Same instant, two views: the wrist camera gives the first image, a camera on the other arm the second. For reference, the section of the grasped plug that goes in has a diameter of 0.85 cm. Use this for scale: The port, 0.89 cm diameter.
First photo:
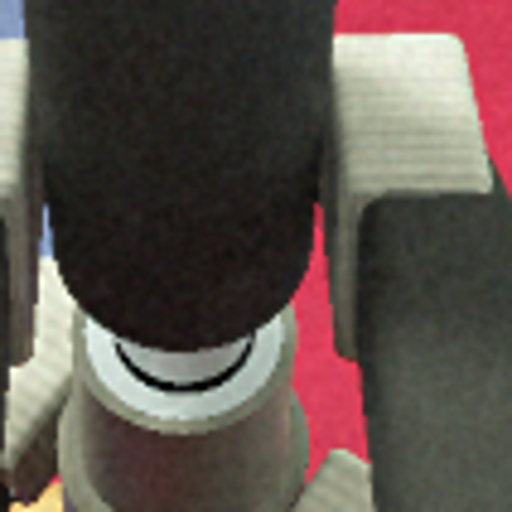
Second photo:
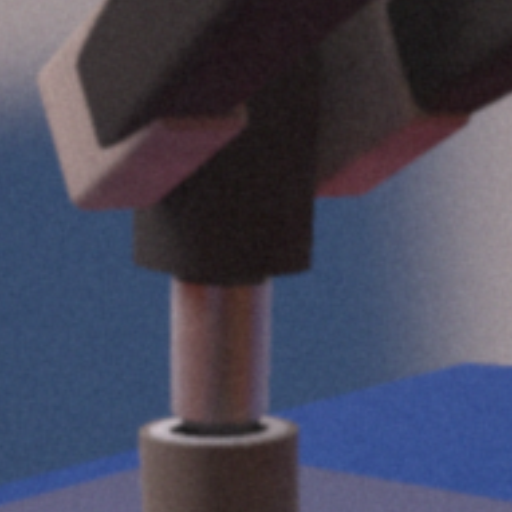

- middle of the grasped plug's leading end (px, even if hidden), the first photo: [183, 327]
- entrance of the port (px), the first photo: [184, 330]
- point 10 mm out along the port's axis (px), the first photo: [184, 249]
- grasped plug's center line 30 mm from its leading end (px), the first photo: [180, 96]
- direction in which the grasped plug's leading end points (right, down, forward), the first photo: [-0.02, 0.49, 0.87]
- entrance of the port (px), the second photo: [219, 428]
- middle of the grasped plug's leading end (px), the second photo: [218, 424]
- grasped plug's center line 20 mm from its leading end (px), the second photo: [224, 189]
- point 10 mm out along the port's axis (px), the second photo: [215, 314]
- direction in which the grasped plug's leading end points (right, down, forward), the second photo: [-0.03, 0.92, 0.39]
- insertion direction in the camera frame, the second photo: [0.02, 0.95, 0.32]
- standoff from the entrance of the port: 0 mm
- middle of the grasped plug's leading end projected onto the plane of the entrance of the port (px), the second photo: [218, 428]
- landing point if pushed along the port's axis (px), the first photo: [183, 330]
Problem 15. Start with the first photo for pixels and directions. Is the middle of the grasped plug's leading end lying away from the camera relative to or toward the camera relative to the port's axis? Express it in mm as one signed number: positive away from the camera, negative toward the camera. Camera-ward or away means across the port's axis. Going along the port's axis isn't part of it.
0
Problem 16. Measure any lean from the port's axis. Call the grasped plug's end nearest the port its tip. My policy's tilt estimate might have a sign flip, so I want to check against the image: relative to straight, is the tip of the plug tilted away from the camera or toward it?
The tip is tilted away from the camera.
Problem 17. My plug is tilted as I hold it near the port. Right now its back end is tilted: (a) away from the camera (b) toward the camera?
b
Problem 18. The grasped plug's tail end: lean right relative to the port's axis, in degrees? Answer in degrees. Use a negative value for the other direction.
-0.4
